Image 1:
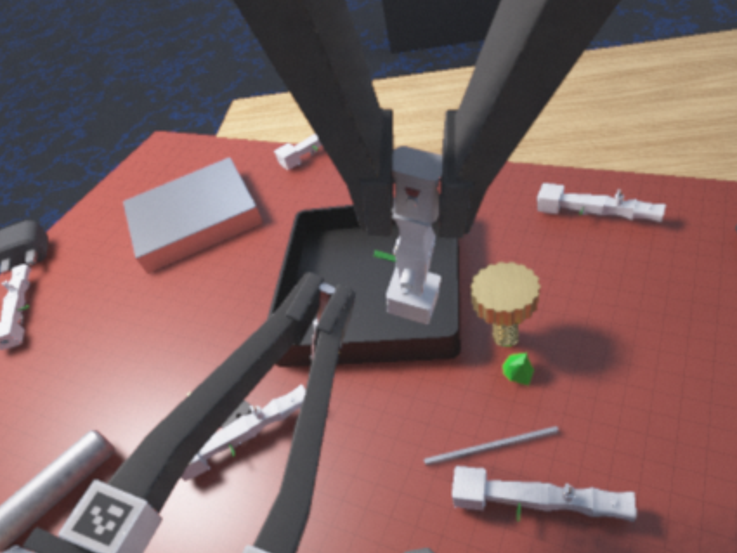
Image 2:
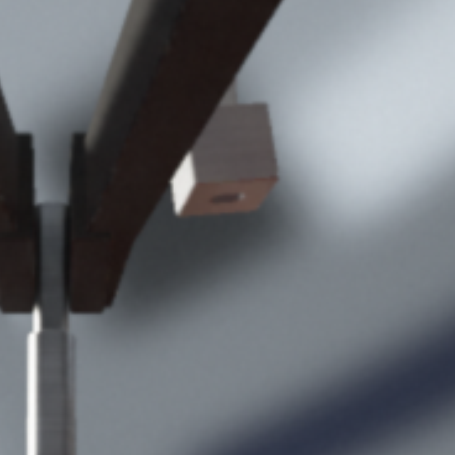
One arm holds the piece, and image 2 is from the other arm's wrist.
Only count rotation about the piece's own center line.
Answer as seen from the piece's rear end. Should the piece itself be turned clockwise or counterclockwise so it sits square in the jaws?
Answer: Counterclockwise

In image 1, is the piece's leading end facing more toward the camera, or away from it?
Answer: Away
